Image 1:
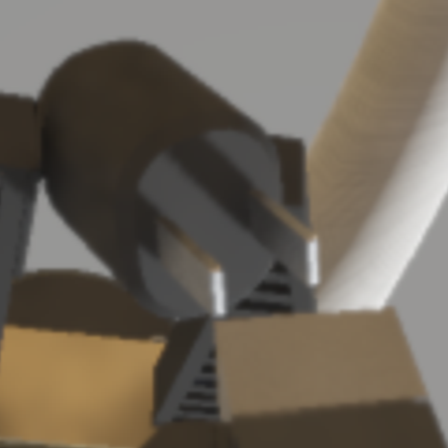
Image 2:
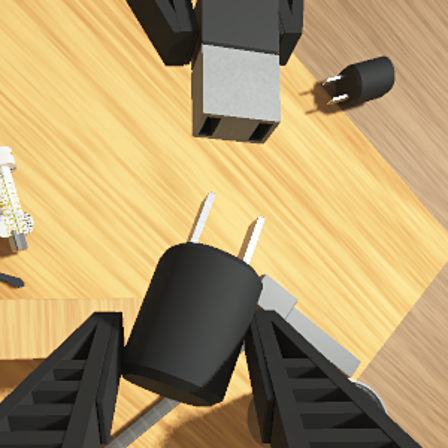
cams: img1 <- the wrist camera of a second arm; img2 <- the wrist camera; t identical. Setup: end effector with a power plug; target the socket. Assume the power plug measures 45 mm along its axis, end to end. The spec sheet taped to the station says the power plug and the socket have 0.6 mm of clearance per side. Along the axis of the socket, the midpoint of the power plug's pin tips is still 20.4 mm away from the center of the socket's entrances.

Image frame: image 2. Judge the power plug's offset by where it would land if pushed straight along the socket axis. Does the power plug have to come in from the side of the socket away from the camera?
No
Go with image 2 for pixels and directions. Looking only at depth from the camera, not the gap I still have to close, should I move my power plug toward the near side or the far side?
Toward the far side.
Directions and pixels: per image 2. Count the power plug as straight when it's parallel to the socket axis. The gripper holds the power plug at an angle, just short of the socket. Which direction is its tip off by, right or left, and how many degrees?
Right, 20 degrees
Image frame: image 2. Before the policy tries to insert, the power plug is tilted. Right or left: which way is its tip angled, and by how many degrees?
Right, 20 degrees
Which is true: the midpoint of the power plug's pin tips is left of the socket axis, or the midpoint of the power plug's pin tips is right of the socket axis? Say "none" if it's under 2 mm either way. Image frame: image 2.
none
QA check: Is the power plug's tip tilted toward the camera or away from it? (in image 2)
The tip is tilted 8° away from the camera.
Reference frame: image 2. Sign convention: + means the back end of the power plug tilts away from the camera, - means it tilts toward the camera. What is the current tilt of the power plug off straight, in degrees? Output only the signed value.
-8
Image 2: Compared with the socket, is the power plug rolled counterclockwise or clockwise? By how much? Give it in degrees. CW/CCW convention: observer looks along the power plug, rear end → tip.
clockwise, 2°
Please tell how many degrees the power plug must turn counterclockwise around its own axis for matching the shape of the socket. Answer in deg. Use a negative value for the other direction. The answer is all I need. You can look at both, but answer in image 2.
2
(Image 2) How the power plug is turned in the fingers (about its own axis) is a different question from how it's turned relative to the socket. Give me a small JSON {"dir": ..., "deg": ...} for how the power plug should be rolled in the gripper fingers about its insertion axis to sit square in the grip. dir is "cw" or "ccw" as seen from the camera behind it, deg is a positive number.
{"dir": "ccw", "deg": 16}
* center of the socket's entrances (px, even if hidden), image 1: (305, 357)
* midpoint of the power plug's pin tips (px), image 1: (266, 277)
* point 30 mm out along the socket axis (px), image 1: (268, 222)
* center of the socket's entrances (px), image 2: (235, 129)
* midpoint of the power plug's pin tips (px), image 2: (233, 209)
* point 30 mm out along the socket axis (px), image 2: (237, 252)
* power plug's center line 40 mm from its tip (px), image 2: (174, 368)
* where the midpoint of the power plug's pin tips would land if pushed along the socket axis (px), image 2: (231, 124)
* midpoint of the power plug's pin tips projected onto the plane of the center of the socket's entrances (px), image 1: (291, 374)
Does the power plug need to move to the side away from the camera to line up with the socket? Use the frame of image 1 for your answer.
No
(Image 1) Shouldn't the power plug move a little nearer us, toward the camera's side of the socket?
Yes
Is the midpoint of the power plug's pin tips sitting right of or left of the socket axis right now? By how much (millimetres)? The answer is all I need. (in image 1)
left, 1.9 mm
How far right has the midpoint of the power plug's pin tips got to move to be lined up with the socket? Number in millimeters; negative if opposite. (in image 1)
1.9
